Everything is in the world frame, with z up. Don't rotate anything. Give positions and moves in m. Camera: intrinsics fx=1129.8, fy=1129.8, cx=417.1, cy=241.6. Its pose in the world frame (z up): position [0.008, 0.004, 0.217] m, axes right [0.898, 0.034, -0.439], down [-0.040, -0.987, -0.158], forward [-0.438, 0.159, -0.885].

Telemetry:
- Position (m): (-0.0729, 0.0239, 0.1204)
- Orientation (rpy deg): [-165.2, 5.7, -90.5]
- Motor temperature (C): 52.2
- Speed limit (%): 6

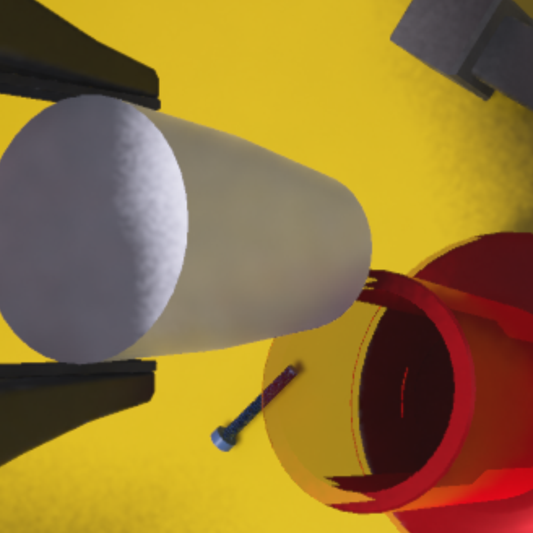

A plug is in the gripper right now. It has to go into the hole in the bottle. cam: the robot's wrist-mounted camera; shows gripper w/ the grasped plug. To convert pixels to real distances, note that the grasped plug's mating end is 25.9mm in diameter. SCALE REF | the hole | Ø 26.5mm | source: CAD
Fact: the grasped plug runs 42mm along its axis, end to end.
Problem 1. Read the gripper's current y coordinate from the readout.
0.0239 m
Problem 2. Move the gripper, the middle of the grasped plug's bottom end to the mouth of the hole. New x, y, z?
(-0.0640, 0.0055, 0.1183)
